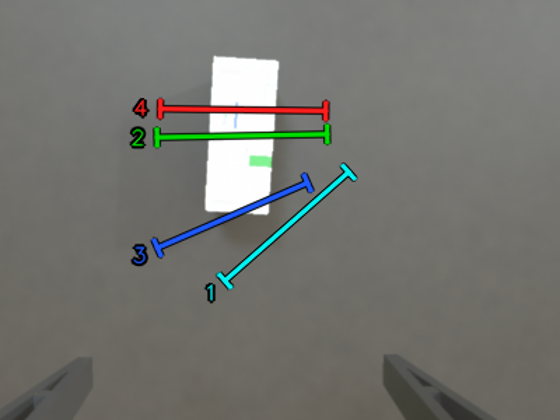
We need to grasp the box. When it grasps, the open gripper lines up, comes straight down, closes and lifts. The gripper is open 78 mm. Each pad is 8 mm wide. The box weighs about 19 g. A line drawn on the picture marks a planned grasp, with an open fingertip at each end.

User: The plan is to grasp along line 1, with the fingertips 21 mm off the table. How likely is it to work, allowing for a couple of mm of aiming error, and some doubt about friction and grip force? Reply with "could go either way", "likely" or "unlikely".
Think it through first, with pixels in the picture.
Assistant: Open fingertips: (224, 280) and (348, 172)
Way in: clear.
Between the pads: nothing. They close 9 mm to the side of it.
Answer: unlikely
